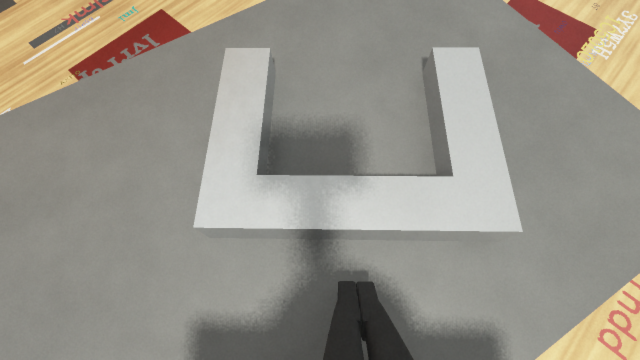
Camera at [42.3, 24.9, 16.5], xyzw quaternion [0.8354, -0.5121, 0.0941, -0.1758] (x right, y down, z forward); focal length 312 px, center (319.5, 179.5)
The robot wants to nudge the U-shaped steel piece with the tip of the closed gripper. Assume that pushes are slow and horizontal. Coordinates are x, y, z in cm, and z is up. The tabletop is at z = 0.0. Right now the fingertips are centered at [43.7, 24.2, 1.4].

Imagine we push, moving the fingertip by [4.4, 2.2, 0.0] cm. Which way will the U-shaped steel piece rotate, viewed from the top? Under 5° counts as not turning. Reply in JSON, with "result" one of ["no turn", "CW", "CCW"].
{"result": "no turn"}

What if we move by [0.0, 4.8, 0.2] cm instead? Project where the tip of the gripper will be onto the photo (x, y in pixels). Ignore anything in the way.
[265, 241]

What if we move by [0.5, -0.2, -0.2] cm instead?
[363, 283]

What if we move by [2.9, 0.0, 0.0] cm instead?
[380, 234]

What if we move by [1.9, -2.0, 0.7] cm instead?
[415, 270]

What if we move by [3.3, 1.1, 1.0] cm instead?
[365, 211]
